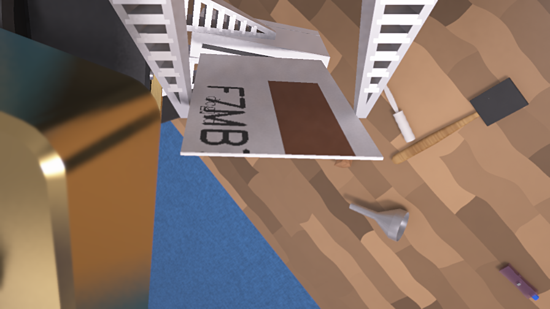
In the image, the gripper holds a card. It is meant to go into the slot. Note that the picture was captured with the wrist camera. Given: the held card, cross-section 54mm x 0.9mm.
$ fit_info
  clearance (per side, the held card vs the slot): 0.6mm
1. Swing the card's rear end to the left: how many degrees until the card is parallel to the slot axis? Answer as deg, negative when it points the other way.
3
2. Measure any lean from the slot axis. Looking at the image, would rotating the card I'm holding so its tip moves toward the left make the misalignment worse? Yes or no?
Yes
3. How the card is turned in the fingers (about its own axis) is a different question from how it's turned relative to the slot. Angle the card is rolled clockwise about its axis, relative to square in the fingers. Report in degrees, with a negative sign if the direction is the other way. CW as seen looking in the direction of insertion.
5
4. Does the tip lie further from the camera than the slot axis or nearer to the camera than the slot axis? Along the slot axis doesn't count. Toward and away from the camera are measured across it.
Nearer
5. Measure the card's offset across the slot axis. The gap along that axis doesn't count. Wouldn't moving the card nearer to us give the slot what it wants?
No
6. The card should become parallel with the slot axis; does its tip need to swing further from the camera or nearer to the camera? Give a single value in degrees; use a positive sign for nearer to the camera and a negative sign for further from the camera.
1
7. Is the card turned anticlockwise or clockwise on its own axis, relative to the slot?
Anticlockwise
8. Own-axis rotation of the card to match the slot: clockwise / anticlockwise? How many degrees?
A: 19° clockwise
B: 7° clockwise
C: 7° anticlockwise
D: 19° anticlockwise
B
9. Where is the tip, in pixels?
(261, 57)
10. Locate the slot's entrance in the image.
(260, 56)
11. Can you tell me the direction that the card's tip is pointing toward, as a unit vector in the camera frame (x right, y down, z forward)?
[-0.10, -0.51, 0.86]
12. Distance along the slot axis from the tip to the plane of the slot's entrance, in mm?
11.6 mm
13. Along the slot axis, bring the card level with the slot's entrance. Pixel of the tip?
(261, 49)
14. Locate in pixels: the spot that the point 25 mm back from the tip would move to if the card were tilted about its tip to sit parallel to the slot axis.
(262, 78)
